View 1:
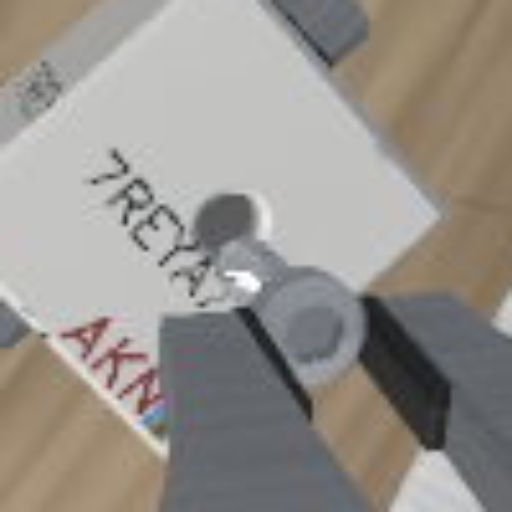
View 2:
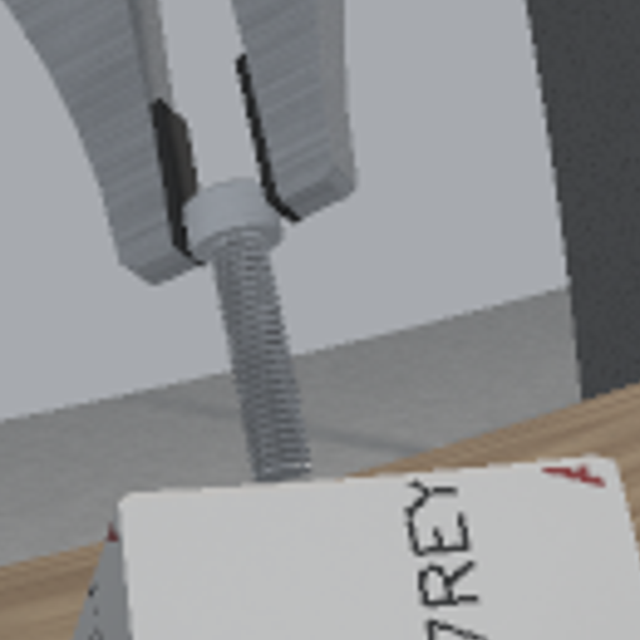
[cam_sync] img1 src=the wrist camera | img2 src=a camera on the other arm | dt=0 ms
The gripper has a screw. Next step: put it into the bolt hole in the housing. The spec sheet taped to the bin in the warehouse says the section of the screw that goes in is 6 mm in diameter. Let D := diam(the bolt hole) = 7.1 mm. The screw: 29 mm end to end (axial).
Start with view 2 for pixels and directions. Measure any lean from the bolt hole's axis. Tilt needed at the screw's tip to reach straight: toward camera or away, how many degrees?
Toward, 11°
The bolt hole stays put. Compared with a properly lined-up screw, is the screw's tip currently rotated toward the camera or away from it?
The tip is rotated 11° away from the camera.
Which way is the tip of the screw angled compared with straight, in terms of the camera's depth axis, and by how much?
Away from the camera, 11°
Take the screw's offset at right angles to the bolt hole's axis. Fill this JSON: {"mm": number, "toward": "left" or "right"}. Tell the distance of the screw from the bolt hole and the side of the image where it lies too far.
{"mm": 1, "toward": "right"}
